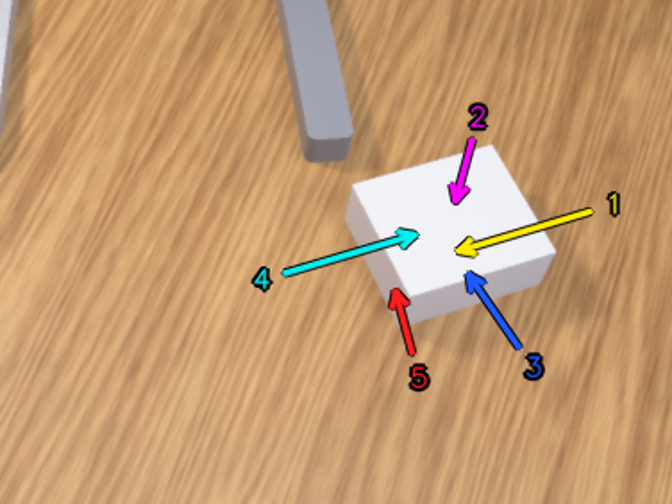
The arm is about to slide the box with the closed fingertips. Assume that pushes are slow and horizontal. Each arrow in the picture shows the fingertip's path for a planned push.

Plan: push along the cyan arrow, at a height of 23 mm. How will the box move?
It slides along with almost no turn.
